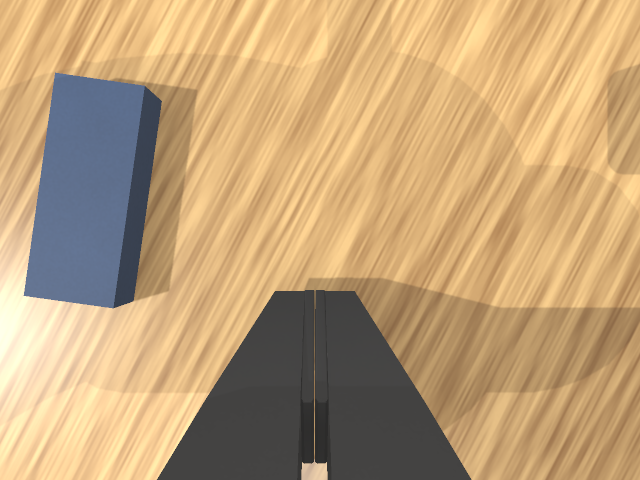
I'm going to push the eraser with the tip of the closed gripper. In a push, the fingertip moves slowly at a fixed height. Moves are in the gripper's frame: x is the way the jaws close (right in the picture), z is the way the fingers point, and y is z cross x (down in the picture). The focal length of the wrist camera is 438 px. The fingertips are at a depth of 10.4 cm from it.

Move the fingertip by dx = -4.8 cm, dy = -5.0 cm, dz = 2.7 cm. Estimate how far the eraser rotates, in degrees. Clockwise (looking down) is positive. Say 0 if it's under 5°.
-25
